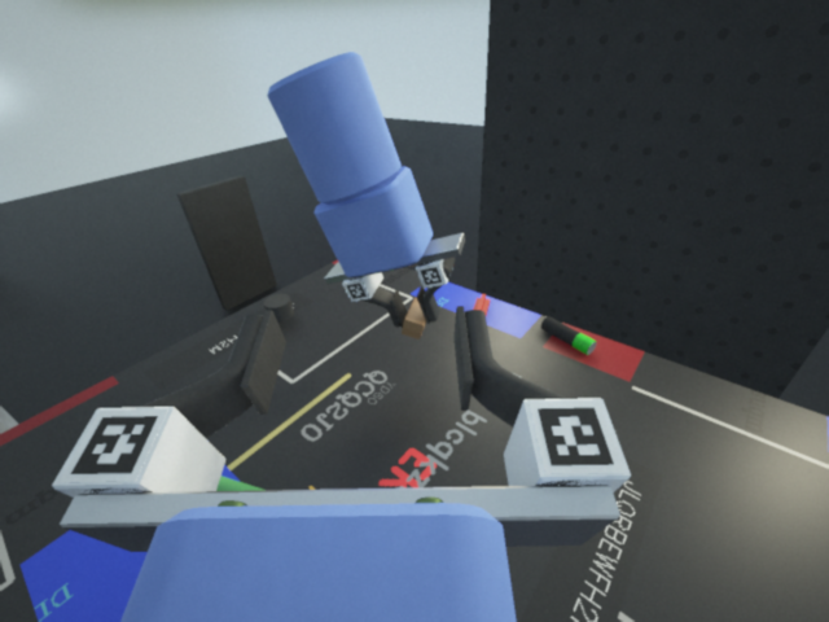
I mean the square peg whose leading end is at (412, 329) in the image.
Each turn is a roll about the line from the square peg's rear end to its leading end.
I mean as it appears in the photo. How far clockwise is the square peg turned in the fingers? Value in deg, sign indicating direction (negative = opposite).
31.9

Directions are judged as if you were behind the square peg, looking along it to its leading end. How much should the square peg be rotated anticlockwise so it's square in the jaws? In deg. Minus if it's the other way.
-31.9

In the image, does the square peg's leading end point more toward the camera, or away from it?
Toward
